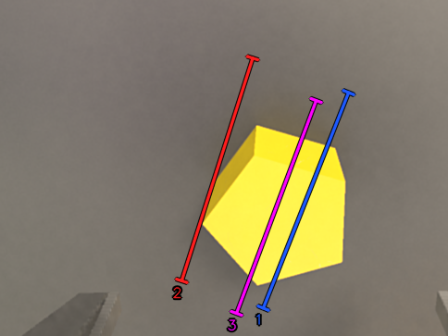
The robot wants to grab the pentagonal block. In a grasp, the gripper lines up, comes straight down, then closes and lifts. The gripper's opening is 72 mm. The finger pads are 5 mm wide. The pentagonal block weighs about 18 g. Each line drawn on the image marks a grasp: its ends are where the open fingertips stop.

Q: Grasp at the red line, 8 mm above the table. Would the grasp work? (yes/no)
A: no
